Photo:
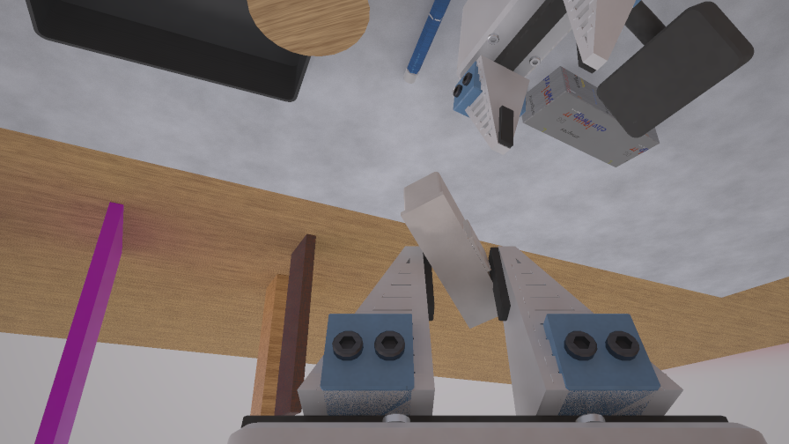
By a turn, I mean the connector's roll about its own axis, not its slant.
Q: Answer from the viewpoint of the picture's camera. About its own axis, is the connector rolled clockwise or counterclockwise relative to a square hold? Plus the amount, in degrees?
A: counterclockwise, 29°

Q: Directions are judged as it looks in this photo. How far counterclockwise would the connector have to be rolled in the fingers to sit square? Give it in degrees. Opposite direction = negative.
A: -29
